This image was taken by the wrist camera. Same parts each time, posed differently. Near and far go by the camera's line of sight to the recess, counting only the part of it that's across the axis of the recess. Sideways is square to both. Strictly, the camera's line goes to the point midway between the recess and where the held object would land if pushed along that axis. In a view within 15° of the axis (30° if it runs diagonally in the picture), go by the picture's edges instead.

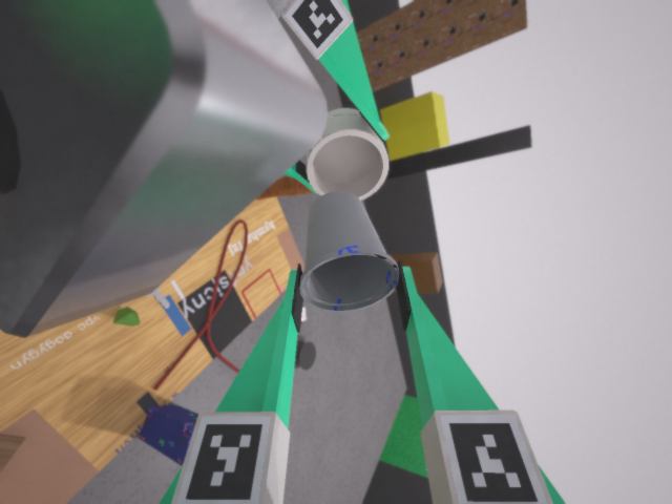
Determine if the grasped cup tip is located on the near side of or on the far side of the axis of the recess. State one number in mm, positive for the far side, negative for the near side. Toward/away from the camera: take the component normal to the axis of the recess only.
2.7
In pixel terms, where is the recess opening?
(347, 170)
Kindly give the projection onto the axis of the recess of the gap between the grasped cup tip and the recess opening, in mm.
27.4 mm

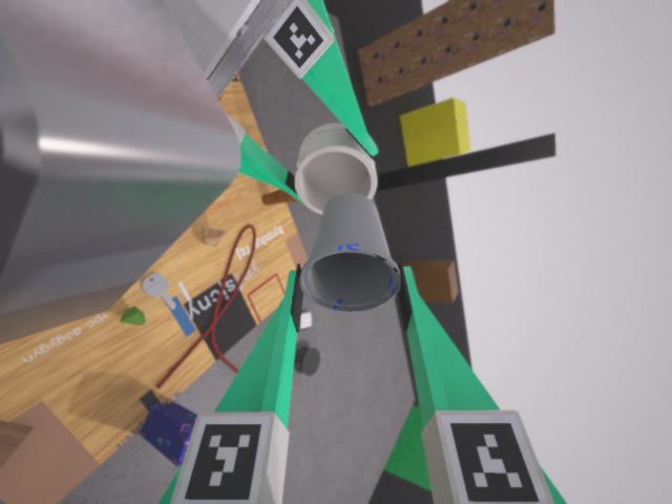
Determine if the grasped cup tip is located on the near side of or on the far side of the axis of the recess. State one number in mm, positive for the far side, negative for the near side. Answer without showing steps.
0.7
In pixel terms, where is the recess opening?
(335, 185)
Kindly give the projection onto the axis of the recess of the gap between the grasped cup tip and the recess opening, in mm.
22.4 mm

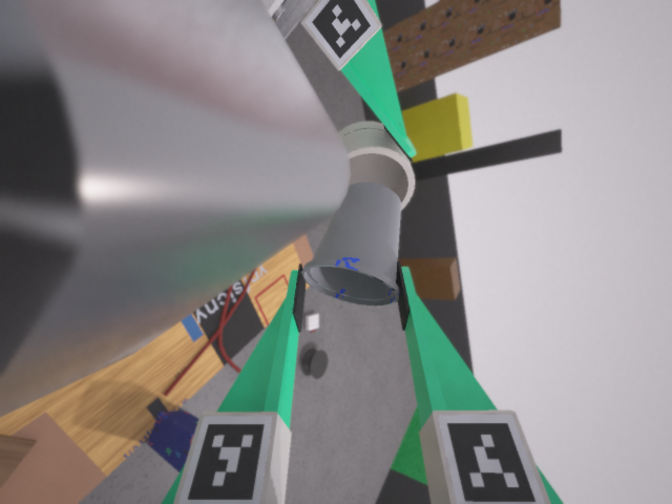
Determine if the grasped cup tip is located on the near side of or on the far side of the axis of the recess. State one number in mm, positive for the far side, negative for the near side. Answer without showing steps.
-2.9
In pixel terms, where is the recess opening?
(368, 190)
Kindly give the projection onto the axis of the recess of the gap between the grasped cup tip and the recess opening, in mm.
12.7 mm

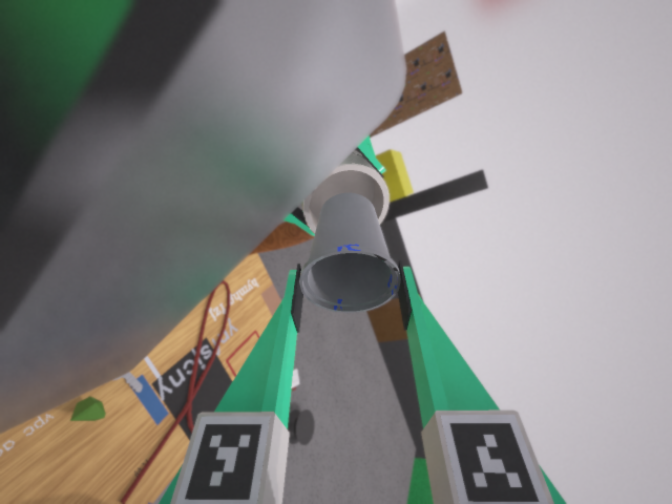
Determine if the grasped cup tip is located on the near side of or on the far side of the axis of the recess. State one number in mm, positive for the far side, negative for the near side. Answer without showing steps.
-0.8
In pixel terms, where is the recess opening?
(347, 207)
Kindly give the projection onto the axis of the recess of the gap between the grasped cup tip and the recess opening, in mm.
8.0 mm
